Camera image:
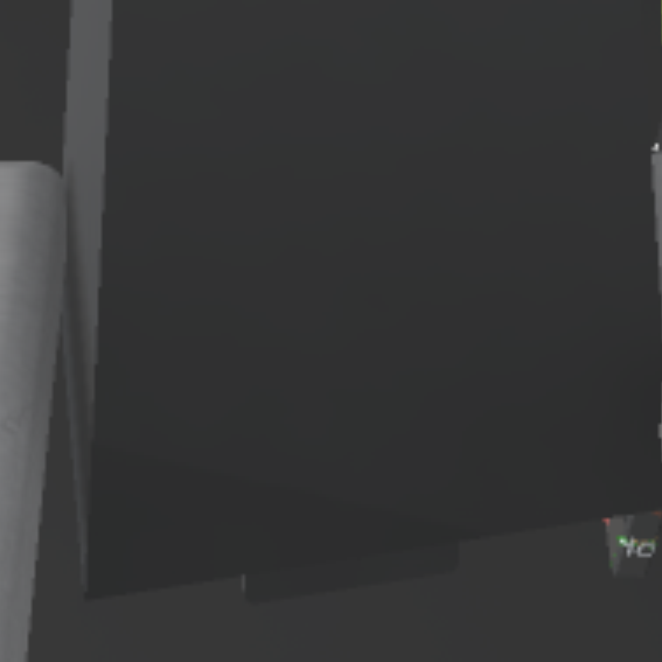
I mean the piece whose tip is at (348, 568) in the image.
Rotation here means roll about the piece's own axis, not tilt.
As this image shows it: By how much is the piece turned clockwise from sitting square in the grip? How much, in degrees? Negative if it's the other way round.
-9
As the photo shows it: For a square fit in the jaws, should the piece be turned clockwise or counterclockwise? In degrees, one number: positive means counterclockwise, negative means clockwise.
-9
